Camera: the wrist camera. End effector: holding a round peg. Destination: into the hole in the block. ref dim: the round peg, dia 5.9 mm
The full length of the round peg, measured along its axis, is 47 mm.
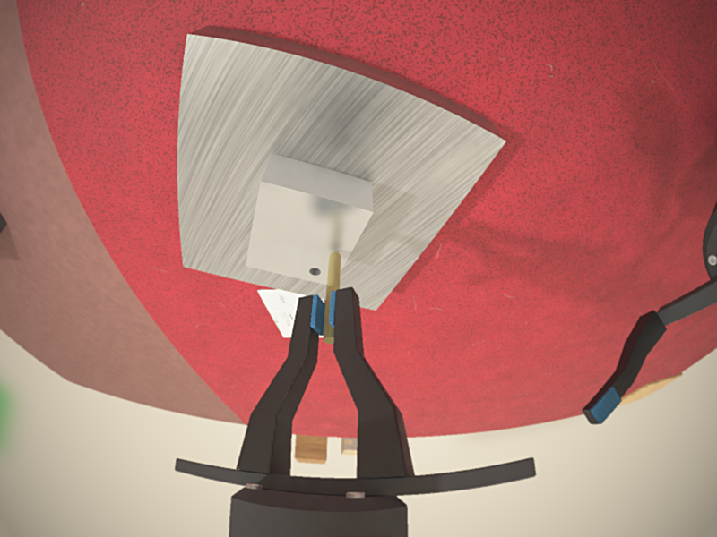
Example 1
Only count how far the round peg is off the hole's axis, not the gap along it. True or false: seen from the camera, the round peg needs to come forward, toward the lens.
False
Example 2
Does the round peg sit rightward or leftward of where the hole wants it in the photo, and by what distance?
Rightward, 9.4 mm
